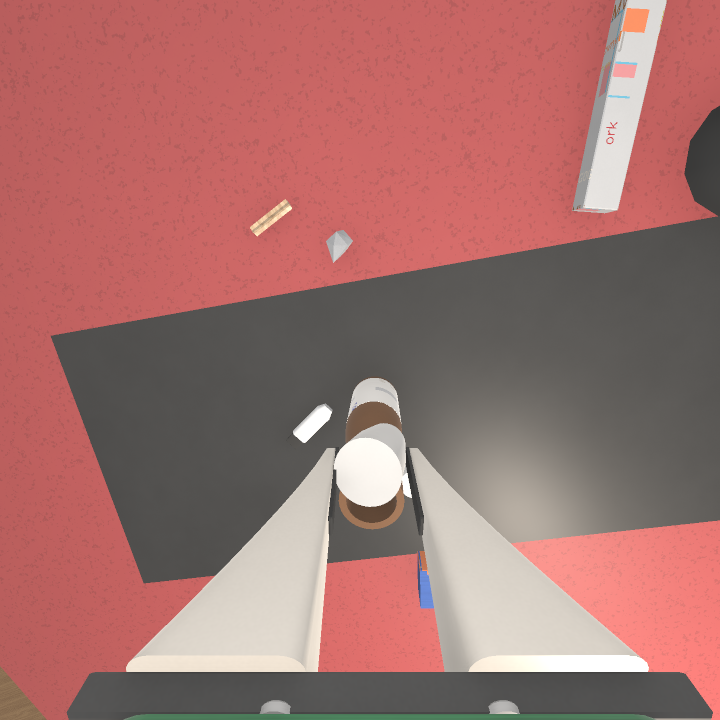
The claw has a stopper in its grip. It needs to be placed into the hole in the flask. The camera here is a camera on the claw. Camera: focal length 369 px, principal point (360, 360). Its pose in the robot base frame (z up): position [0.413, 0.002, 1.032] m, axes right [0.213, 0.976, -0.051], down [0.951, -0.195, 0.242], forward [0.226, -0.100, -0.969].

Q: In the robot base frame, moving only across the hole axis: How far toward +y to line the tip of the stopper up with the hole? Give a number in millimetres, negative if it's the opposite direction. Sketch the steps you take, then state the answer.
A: Move to the right ≈ -5.5 mm, along [0.21, 0.98, 0.00]
Move away from the viewer ≈ 28.4 mm, along [0.98, -0.21, 0.00]
y: -5.5 × 0.98 + 28.4 × -0.21 = -11.4 mm
Final answer: -11.4

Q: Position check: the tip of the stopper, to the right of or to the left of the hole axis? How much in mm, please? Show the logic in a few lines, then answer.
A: Tip at (384, 443), hole at (371, 501)
Gap along the axis ≈ 2.3 mm
Pushed straight in, it lands at (384, 441)
Its miss has a component of 13.0 px to the right
Scale that way ≈ 2.37 px/mm
Offset = 13.0 / 2.37 = 5.5 mm
Final answer: 5.5 mm right

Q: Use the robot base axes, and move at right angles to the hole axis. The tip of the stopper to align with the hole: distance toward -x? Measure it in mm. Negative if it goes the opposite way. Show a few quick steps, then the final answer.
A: Move to the right ≈ -5.5 mm, along [0.21, 0.98, 0.00]
Move away from the viewer ≈ 28.4 mm, along [0.98, -0.21, 0.00]
x: -5.5 × 0.21 + 28.4 × 0.98 = 26.7 mm
Final answer: -26.7

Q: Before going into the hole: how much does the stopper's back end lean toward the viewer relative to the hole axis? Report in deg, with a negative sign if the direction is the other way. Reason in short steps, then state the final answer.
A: Tip at (384, 443)
30 mm back along its center line: (369, 468)
If it were straight, that would be at (386, 485)
The difference has a component of 14.9 px toward the viewer
At about 2.73 px/mm, that's 14.9 / 2.73 = 5.5 mm
Its back end leans asin(5.5 / 30) = 11° that way, so its tip points away from the viewer
Final answer: 11

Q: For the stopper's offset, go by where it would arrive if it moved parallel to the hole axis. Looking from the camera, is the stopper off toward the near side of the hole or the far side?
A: Near side

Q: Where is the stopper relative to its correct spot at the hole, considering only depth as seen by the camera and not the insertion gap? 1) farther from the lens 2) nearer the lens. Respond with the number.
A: 2

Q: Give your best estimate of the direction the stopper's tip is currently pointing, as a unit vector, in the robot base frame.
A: [0.22, 0.14, -0.97]

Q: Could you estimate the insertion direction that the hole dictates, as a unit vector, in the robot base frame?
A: [0.00, 0.00, -1.00]

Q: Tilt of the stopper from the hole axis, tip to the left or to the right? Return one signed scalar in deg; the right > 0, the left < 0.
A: 11

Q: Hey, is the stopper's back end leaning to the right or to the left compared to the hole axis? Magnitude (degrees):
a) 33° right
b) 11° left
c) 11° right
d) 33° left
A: b

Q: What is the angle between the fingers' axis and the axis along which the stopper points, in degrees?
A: 22

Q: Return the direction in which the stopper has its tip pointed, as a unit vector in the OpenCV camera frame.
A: [0.23, -0.06, 0.97]

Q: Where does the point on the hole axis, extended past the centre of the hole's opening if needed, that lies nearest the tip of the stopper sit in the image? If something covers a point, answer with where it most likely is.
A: (371, 504)
